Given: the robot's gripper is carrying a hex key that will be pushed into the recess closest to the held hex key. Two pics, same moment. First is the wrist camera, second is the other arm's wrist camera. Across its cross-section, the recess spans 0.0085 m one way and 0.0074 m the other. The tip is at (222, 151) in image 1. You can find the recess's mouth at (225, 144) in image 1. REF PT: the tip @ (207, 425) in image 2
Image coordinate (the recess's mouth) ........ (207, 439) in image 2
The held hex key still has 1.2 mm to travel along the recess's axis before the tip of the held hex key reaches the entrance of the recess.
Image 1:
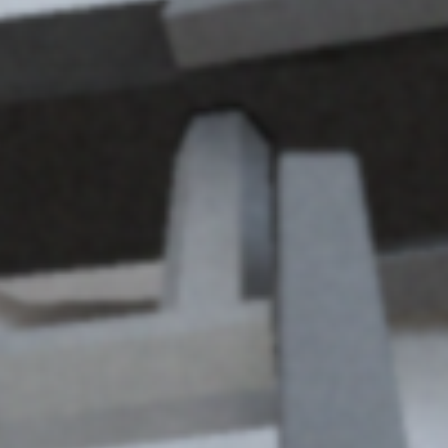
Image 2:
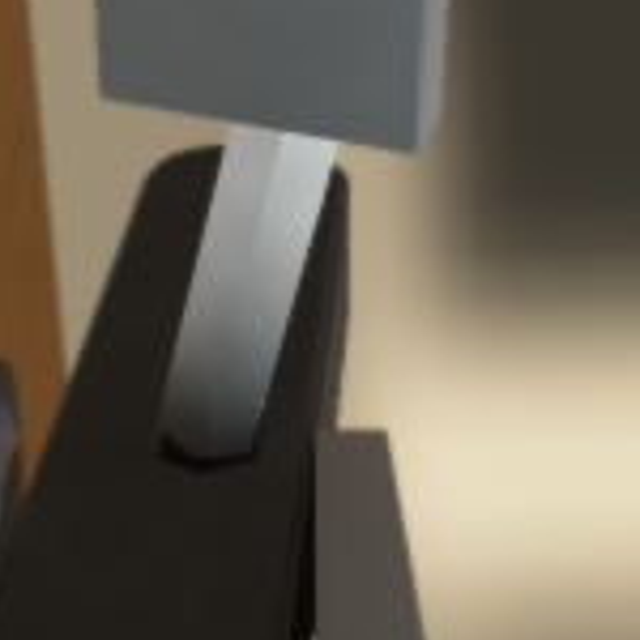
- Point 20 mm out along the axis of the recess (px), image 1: (183, 271)
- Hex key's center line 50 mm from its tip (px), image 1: (214, 356)
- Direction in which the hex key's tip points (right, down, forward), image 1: [-0.05, -0.13, 0.99]
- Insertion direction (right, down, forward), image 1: [0.11, -0.39, 0.91]
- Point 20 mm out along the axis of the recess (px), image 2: (203, 194)
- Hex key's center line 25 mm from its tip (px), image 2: (278, 160)
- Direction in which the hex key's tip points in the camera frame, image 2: [-0.24, 0.80, 0.54]
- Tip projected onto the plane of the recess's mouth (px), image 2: (207, 439)
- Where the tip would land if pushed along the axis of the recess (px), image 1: (225, 144)

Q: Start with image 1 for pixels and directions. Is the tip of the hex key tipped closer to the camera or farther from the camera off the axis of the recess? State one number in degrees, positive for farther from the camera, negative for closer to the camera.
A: 18

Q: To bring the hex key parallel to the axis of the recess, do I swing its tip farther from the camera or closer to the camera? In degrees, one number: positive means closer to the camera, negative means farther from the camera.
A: 18

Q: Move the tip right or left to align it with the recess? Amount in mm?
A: 0 mm

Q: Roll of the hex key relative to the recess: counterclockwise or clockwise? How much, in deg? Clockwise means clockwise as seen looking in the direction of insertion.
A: Clockwise, 4°

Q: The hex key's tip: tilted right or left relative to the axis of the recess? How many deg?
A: Left, 4°

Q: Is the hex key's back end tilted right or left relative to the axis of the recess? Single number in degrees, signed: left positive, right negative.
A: -4

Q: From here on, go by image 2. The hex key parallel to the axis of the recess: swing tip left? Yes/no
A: No

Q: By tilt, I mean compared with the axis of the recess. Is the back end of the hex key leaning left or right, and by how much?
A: Right, 12°
